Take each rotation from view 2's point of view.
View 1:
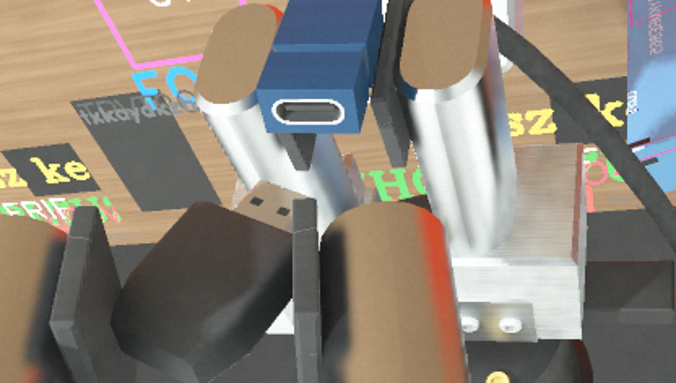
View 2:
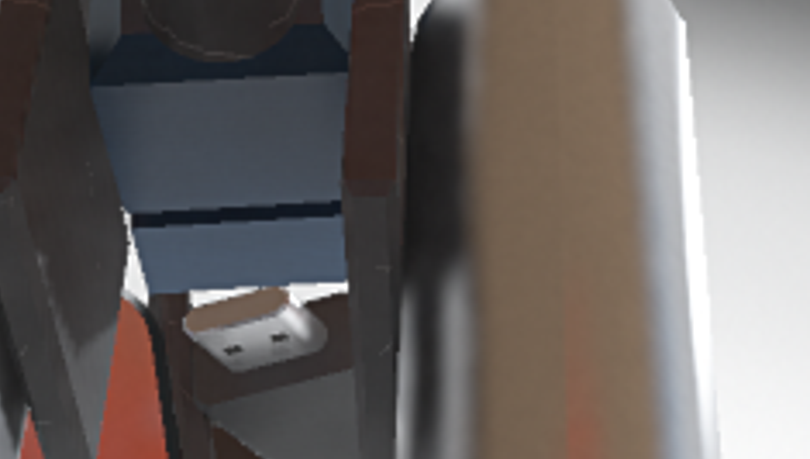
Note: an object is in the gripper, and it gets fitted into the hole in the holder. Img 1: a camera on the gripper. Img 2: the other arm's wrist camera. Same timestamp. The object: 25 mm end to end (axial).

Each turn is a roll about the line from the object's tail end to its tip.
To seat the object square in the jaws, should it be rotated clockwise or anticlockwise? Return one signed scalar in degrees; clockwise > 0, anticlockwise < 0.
-8
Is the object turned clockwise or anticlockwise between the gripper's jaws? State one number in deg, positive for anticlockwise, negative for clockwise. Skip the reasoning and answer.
-8
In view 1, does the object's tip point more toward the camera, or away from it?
Away
